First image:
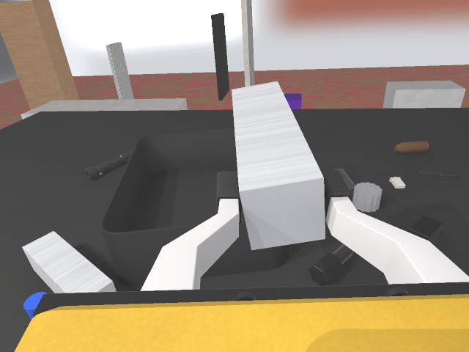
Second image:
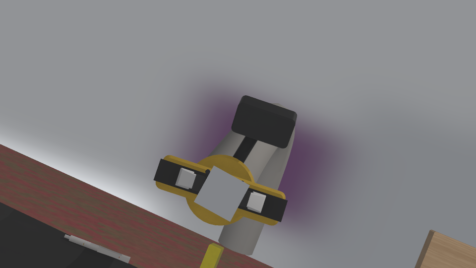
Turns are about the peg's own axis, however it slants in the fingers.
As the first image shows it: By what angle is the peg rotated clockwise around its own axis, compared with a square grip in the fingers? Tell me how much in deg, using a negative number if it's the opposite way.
-11
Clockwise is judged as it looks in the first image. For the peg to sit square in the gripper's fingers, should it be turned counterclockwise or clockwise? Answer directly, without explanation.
clockwise
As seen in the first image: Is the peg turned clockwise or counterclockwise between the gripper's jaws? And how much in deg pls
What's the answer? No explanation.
counterclockwise, 11 degrees
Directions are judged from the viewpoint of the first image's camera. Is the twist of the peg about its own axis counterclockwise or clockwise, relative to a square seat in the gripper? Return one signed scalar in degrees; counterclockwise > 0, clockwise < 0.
11
